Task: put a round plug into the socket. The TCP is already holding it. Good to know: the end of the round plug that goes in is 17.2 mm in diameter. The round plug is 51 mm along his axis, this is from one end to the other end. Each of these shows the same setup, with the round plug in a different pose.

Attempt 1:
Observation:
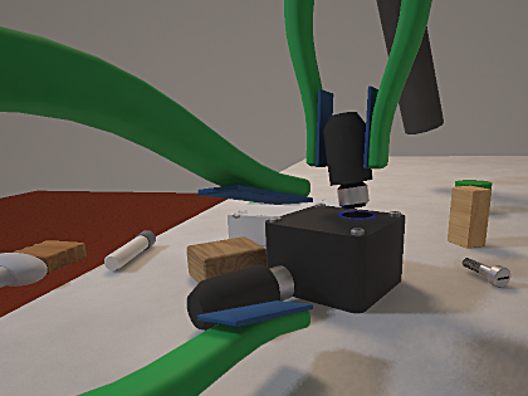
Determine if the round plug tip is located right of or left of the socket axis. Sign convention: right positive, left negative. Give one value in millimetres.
-2

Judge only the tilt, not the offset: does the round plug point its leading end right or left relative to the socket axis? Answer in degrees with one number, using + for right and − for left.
9

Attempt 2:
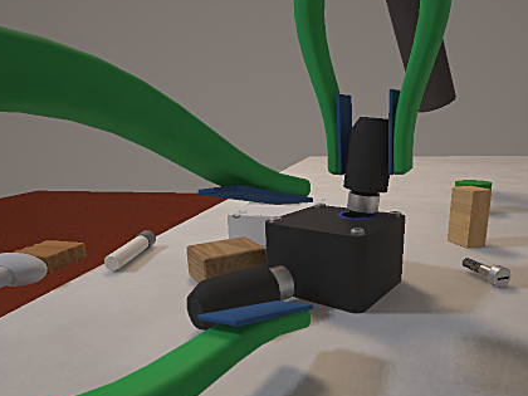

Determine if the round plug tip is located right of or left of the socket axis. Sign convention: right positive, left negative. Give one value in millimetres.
2

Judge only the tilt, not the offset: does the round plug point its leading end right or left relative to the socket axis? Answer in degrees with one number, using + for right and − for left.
-6

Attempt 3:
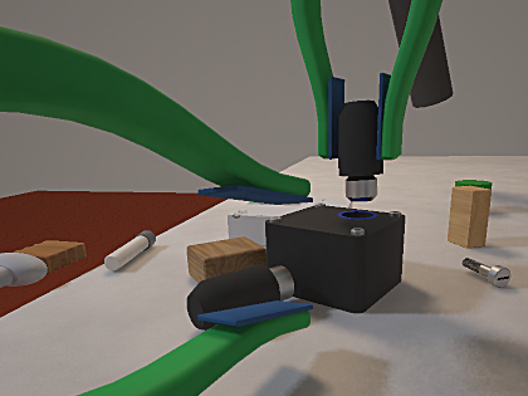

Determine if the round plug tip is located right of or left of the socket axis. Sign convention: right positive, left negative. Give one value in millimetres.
2

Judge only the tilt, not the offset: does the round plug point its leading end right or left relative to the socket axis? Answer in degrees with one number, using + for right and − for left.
3

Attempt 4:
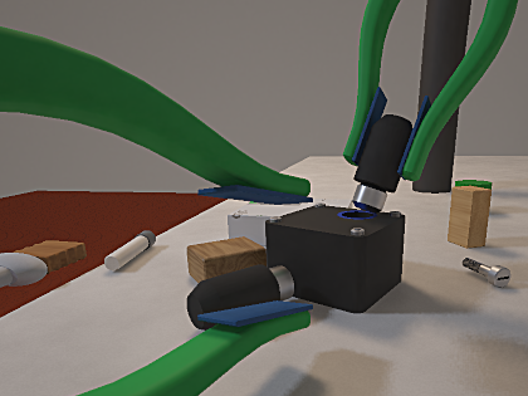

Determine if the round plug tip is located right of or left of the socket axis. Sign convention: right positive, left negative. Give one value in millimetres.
4

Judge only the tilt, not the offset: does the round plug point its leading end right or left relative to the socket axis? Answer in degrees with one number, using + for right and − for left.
-18

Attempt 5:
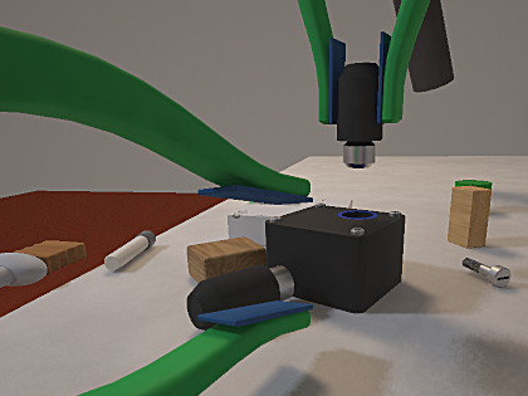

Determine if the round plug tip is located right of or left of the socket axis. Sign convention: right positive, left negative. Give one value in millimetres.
0

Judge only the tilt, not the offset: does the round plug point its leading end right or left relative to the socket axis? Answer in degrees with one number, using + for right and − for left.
0

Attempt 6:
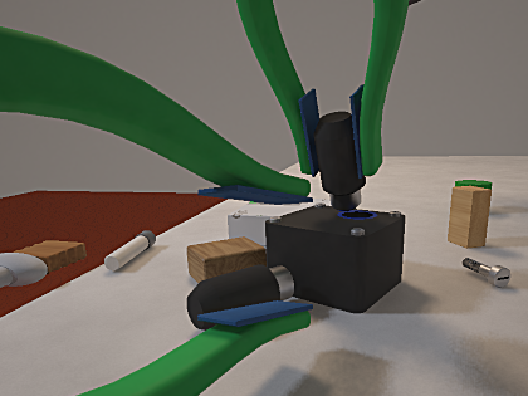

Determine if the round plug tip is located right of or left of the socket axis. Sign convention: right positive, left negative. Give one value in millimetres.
-6

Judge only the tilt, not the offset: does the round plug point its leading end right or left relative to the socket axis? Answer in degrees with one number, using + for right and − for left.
7

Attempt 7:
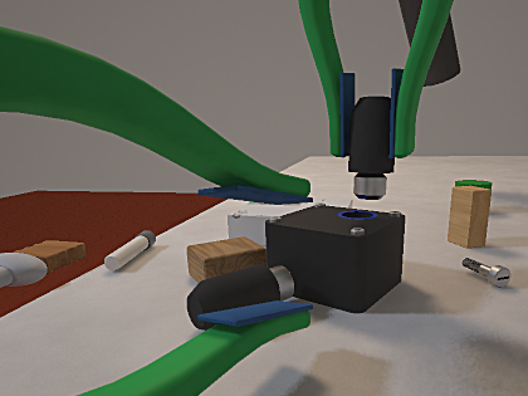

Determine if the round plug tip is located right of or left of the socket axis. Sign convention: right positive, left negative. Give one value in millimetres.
6

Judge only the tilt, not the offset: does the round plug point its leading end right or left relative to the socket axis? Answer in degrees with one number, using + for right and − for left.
-1

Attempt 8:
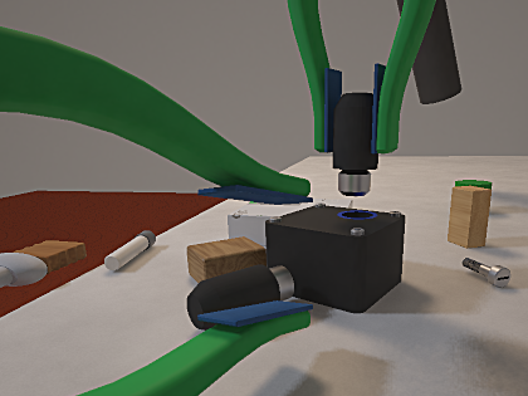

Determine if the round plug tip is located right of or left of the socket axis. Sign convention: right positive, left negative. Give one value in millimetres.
-2

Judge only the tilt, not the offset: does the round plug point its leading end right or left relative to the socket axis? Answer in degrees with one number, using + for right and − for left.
-1
